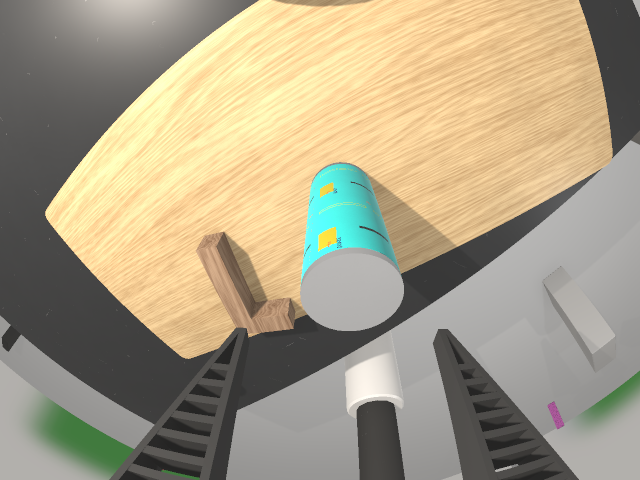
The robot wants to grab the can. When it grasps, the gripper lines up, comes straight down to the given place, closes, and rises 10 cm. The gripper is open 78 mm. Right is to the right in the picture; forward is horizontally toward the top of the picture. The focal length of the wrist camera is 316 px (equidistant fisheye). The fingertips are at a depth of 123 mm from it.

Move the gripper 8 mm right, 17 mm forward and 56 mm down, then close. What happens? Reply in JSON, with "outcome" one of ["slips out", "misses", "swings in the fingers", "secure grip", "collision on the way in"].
{"outcome": "slips out"}

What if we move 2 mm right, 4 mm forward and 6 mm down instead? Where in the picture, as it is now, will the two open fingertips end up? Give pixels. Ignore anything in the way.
[254, 318] and [439, 319]

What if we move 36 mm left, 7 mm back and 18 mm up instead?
[161, 370] and [352, 385]

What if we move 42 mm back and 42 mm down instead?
[271, 327] and [401, 329]

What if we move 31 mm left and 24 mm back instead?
[195, 363] and [359, 372]

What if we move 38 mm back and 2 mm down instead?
[261, 380] and [415, 381]

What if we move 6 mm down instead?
[250, 325] and [432, 326]

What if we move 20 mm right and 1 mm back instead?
[297, 338] and [476, 334]

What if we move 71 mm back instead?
[268, 413] and [403, 413]
